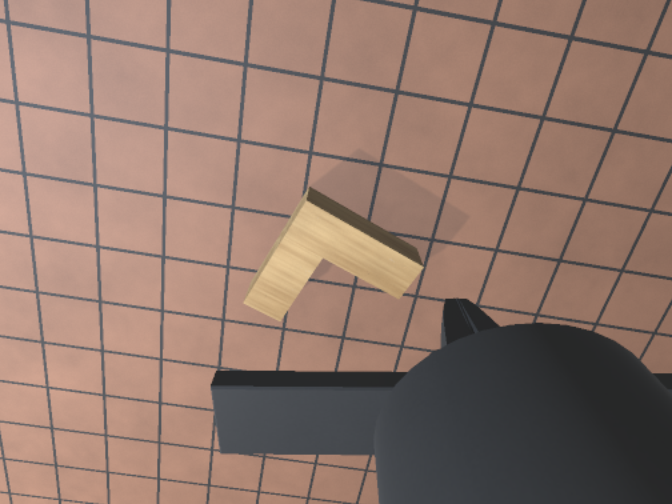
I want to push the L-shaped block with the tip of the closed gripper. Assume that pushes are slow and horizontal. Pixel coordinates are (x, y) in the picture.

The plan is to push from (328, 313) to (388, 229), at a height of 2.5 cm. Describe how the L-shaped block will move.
It slides, and turns counterclockwise by about 40° (seen from above).
